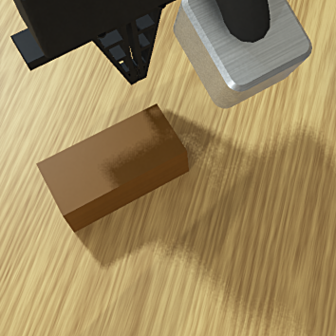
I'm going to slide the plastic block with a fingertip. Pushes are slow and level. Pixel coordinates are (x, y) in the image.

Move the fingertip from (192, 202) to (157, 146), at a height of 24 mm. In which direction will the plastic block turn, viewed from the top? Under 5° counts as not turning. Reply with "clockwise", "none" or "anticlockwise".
anticlockwise

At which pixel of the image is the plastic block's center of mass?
(115, 167)

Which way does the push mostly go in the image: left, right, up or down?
up
